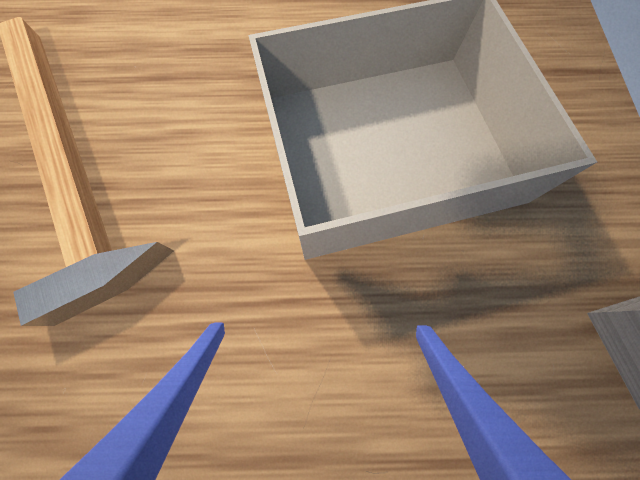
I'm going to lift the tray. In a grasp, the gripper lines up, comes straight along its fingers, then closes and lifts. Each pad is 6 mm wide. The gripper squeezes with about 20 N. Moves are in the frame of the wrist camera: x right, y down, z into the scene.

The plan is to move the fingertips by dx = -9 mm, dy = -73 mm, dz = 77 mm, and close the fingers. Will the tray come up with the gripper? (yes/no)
yes

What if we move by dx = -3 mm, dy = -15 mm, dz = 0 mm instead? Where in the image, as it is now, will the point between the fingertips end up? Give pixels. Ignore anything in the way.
(313, 289)

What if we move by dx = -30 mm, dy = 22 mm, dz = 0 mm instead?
(242, 388)

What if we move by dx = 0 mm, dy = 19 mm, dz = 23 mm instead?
(320, 355)

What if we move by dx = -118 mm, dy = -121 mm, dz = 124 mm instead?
(175, 133)

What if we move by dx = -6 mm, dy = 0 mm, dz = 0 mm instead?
(303, 329)

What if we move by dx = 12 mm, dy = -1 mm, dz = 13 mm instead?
(347, 317)

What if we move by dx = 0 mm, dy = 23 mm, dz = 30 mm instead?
(320, 357)
